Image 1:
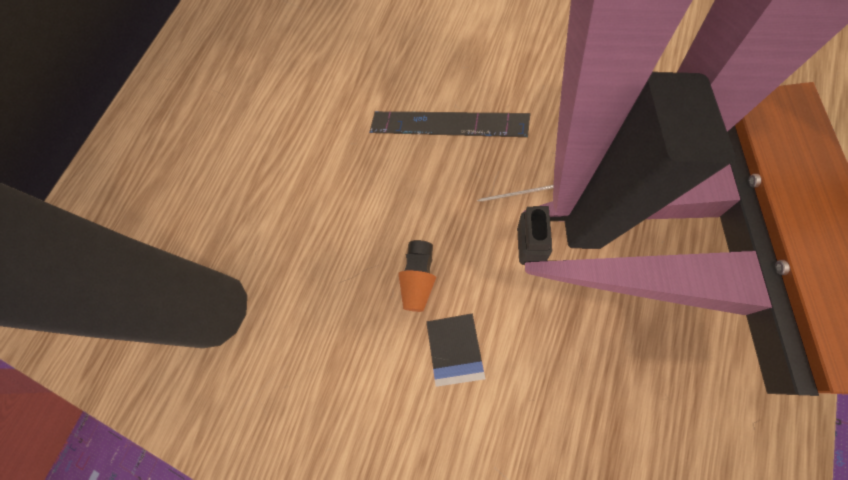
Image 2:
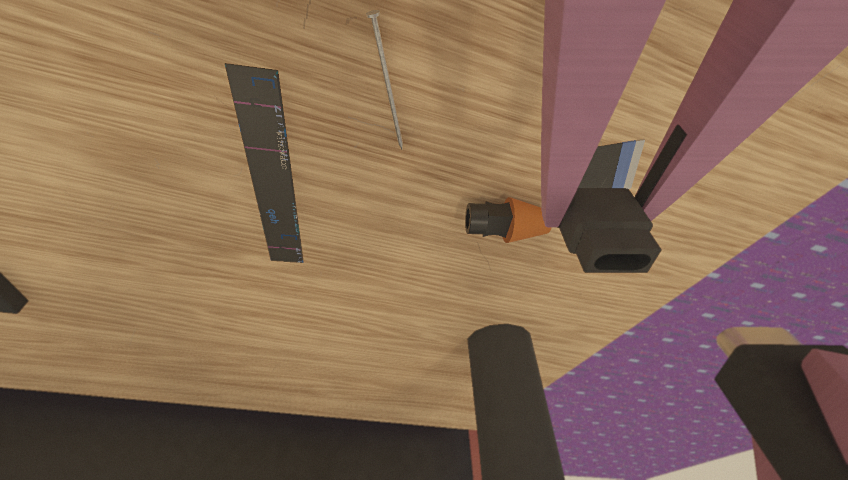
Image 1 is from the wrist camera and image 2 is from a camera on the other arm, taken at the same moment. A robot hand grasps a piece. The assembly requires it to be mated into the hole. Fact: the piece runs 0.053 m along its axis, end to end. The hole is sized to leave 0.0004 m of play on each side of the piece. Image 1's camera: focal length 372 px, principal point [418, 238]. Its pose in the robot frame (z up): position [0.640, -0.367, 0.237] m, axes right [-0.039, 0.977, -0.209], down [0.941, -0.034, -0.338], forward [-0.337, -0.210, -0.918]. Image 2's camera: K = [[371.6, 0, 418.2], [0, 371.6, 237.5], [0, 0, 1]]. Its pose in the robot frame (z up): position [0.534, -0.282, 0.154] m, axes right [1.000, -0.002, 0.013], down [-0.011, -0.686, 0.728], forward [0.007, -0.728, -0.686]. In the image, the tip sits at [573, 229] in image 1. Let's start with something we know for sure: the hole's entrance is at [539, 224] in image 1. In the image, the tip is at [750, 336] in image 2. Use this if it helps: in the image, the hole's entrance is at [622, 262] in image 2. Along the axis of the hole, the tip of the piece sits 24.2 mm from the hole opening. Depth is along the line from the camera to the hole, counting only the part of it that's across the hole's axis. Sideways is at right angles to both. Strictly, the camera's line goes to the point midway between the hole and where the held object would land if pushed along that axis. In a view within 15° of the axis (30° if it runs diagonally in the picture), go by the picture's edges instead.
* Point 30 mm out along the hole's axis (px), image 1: [553, 187]
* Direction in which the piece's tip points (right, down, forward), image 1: [-0.02, 0.38, 0.93]
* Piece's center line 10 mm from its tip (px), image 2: [794, 383]
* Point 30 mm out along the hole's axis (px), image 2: [686, 381]
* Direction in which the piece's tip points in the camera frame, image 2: [0.03, -0.56, 0.83]
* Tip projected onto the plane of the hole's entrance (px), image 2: [683, 244]
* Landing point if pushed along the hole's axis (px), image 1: [557, 253]

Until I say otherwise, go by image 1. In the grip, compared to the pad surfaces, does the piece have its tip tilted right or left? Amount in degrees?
0°

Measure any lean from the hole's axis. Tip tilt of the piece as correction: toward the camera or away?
As correction, the tip should be tilted 6° away from the camera.

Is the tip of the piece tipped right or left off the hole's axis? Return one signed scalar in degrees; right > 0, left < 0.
-8

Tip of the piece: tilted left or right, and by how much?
Left by 8°

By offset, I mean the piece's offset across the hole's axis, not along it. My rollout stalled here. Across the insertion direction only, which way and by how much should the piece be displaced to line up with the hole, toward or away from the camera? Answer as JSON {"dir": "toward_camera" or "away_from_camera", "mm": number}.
{"dir": "away_from_camera", "mm": 7.9}

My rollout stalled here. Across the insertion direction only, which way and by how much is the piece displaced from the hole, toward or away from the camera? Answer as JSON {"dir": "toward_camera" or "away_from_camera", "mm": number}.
{"dir": "toward_camera", "mm": 7.9}

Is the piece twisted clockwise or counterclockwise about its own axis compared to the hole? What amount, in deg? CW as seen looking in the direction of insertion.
1° counterclockwise
